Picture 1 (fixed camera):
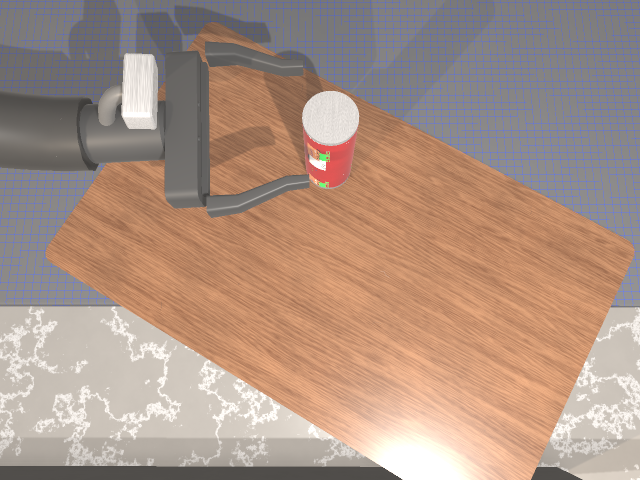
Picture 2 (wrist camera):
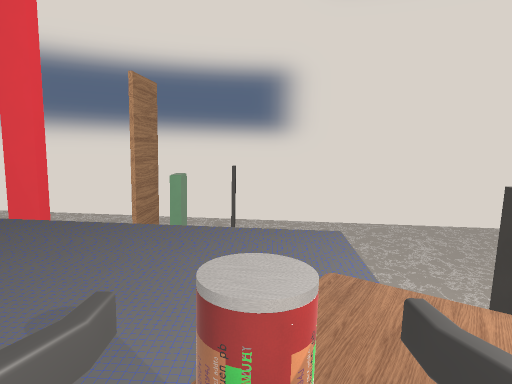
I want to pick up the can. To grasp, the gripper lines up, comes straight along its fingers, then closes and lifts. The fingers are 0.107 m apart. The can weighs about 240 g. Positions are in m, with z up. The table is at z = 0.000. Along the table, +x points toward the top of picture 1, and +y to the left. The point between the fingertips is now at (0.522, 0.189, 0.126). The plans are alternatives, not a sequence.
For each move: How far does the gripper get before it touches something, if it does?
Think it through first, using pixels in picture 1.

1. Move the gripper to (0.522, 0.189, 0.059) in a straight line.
Path of the gripper's tip: (306, 123) to (307, 150)
Height above the table: 0.126 m to 0.059 m
Nothing is in the way.
Answer: All the way

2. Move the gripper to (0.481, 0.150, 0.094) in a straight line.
Path of the gripper's tip: (306, 123) to (345, 175)
Height above the table: 0.126 m to 0.094 m
After 0.040 m, a finger hits the can at (327, 108).
Answer: About 0.040 m
